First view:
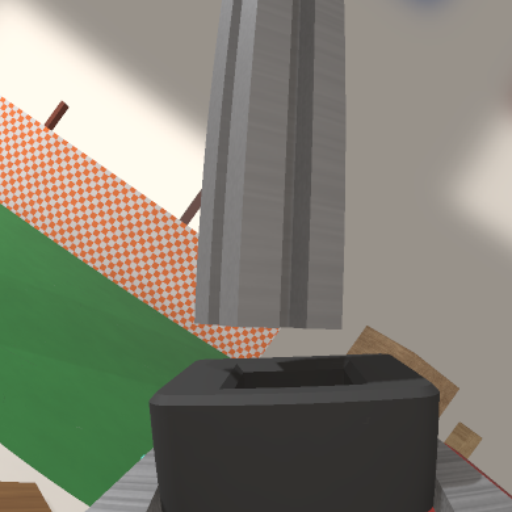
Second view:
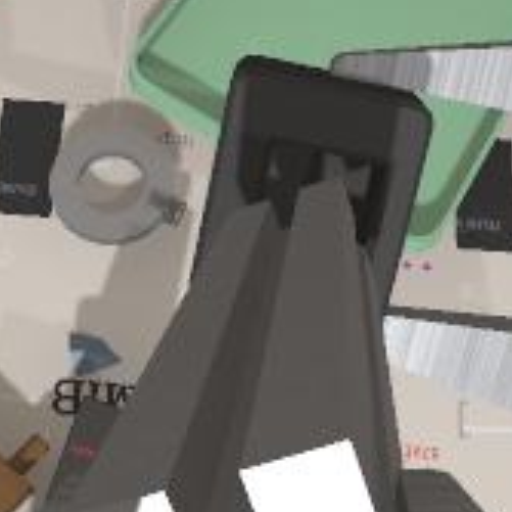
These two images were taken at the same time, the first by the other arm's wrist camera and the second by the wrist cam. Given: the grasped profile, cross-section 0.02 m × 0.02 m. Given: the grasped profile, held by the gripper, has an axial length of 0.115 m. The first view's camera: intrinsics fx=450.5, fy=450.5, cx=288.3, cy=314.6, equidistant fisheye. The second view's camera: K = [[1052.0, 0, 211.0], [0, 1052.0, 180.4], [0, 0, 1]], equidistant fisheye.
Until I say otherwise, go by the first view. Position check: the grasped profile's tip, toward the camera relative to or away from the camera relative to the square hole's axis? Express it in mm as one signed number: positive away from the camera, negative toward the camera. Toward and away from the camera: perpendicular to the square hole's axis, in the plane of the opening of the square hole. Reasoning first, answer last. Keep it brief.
The first view: tip at (264, 326), square hole at (293, 372)
The second view: tip at (303, 248), square hole at (318, 210)
Let g be the gap along the axis, d the offset away from the first view's camera, and s the offset to the right in the first view
s ≈ -5.0 mm
In the first view it looks 8.6 mm out along the axis: 0.98 g + 0.19 d + 0.01 s = 8.6
In the second view it looks -3.6 mm across the axis (right is positive): -0.94 d + 0.33 s = -3.6
Solving: g = 8.4 mm, d = 2.1 mm
Final answer: 2.1
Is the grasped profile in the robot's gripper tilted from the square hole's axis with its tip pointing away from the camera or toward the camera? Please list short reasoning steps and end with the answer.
Tip at (264, 326)
50 mm back along its center line: (275, 77)
If it were straight, that would be at (257, 69)
The difference has a component of 7.4 px away from the camera
At about 2.2 px/mm, that's 7.4 / 2.2 = 3.4 mm
Its back end leans asin(3.4 / 50) = 4° that way, so its tip points toward the camera
Final answer: Toward
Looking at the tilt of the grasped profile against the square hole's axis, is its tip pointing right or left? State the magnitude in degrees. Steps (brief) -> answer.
Tip at (264, 326)
50 mm back along its center line: (275, 77)
If it were straight, that would be at (257, 69)
The difference has a component of 17.9 px right
At about 5.04 px/mm, that's 17.9 / 5.04 = 3.6 mm
Its back end leans asin(3.6 / 50) = 4° that way, so its tip points left
Final answer: Left, 4 deg
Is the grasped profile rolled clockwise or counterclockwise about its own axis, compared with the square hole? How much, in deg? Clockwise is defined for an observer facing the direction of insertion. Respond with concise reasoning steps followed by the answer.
Across its tip, its midline runs from (213, 325) to (310, 327)
Matched to the square hole, that would run from (210, 324) to (319, 328)
So it's rolled about 31° counterclockwise
Final answer: Counterclockwise, 31 deg
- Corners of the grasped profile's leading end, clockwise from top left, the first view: (194, 323), (284, 325), (341, 329), (237, 327)
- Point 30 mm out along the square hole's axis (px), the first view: (288, 205)
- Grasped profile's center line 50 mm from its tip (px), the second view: (291, 332)
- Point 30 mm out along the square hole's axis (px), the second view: (326, 261)
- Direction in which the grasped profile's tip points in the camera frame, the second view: [0.11, -0.15, 0.98]
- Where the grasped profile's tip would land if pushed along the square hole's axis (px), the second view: (302, 234)
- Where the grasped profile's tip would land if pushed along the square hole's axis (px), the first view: (266, 371)
